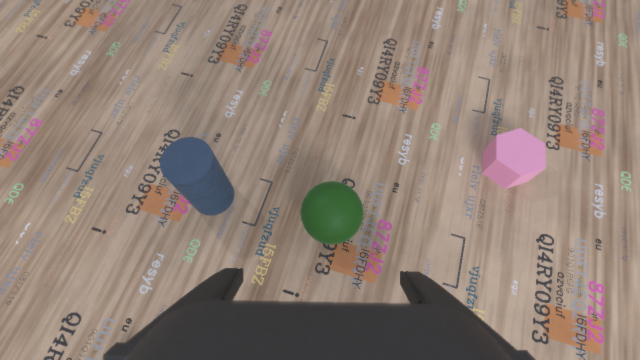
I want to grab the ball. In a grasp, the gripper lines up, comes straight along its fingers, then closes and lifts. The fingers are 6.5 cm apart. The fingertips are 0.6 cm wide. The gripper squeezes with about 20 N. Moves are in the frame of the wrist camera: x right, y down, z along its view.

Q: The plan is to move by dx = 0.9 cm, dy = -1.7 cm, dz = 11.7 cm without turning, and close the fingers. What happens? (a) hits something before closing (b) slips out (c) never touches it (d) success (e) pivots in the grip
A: d

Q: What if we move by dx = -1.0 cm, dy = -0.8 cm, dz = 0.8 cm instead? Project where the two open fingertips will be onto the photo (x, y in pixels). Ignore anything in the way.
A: (224, 250) and (372, 253)

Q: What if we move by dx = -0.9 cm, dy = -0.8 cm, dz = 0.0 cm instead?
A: (222, 256) and (378, 258)
